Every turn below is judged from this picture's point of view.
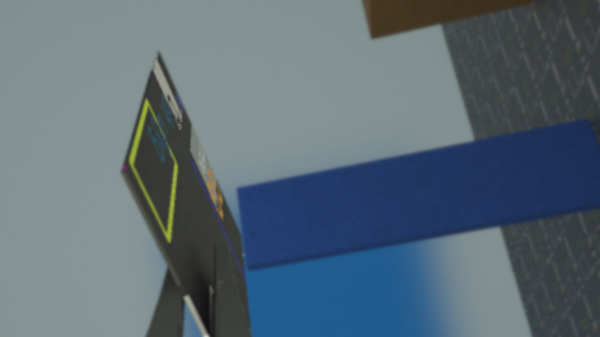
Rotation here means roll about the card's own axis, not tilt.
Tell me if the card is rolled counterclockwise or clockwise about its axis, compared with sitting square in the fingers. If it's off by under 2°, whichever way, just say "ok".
counterclockwise
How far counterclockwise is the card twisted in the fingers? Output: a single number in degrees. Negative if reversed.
24
